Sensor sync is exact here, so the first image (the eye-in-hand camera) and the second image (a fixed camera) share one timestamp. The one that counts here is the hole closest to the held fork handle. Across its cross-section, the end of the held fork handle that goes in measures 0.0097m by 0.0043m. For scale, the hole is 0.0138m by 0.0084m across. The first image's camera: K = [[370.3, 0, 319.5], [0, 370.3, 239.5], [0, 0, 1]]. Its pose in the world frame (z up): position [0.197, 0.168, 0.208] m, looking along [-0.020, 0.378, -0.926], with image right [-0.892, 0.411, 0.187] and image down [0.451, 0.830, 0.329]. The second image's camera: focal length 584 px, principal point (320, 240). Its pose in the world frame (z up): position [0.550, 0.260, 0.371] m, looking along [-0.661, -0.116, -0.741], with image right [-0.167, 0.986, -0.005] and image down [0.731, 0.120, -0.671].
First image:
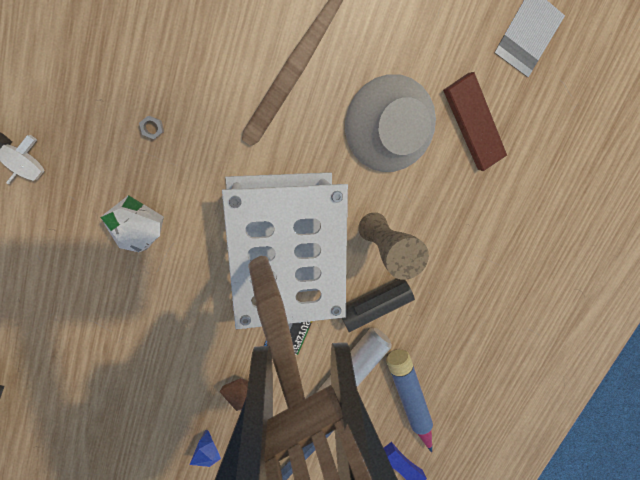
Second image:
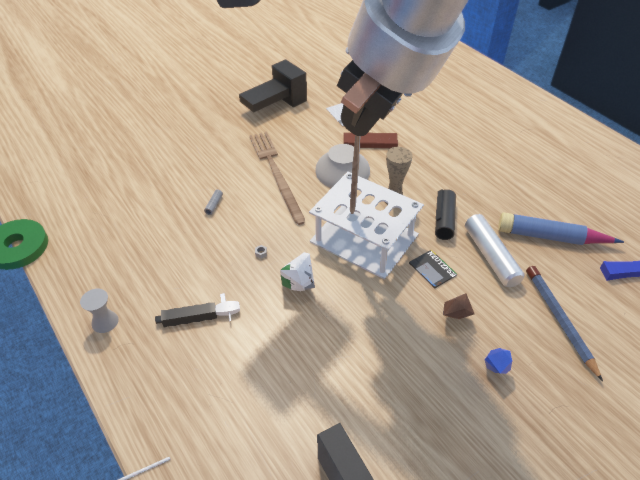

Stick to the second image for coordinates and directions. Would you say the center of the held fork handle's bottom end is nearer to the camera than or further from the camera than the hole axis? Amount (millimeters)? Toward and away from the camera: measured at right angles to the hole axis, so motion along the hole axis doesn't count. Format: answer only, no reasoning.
nearer, 1.8 mm
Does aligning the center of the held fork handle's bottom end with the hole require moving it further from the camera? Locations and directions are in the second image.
yes
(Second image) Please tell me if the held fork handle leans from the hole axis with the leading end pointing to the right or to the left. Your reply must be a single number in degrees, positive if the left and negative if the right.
1
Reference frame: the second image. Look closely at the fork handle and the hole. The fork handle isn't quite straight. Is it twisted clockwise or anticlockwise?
anticlockwise
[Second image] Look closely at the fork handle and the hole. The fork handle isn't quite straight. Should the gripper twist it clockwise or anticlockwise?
clockwise
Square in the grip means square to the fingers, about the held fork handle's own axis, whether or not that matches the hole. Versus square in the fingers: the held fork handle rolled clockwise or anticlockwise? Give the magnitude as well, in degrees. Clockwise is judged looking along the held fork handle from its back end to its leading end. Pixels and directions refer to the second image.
anticlockwise, 23 deg
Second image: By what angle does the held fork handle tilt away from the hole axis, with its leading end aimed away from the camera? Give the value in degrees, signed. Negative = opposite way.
-4
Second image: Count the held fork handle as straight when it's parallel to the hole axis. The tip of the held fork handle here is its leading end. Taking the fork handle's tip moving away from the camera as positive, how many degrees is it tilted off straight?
-4°
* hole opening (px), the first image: (261, 254)
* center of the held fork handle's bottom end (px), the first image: (257, 259)
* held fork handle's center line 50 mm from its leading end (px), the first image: (271, 310)
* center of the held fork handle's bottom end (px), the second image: (352, 211)
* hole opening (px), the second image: (353, 215)
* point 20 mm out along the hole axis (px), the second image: (354, 197)
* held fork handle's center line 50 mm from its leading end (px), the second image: (356, 160)
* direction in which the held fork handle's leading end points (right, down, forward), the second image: [-0.01, 0.72, 0.70]
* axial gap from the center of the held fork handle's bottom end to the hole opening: 6.4 mm
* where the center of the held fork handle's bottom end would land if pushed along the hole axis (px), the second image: (352, 217)
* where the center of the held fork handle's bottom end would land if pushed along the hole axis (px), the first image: (257, 254)
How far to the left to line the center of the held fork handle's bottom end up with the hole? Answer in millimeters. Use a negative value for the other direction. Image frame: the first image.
-2.1
